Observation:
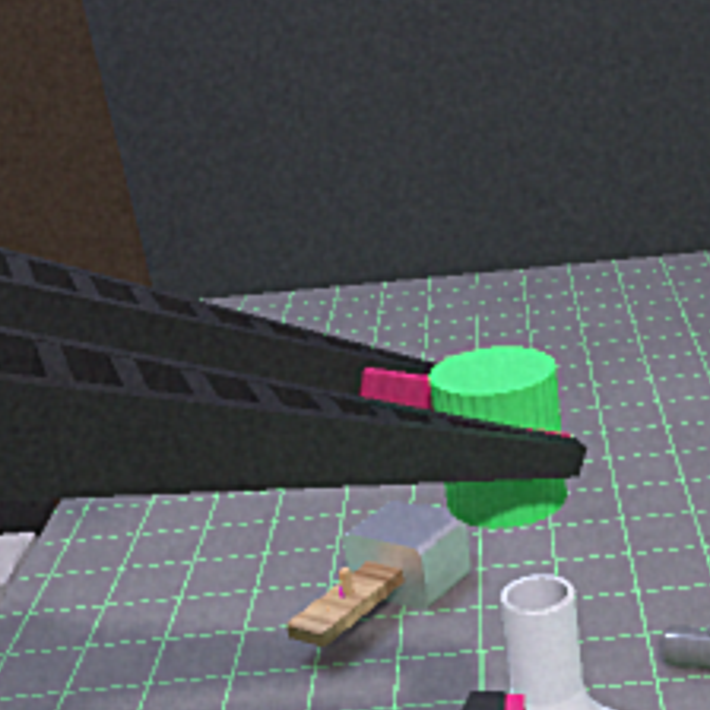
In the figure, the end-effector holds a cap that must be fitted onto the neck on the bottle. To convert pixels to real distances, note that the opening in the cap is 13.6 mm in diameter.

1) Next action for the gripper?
Move the cap 3 mm right and 2 mm to the far side. Then push it straight on.
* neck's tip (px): (537,593)
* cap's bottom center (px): (507,500)
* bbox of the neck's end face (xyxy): [500, 574, 574, 613]
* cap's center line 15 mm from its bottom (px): (497,413)
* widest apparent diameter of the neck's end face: 74 px
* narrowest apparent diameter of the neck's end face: 38 px
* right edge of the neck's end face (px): (574,589)
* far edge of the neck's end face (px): (535,574)
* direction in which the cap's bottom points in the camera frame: [0.08, 0.85, 0.51]
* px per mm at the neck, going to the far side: 3.0
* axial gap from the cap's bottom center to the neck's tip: 19 mm
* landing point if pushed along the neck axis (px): (518,600)
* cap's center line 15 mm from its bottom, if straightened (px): (497,413)
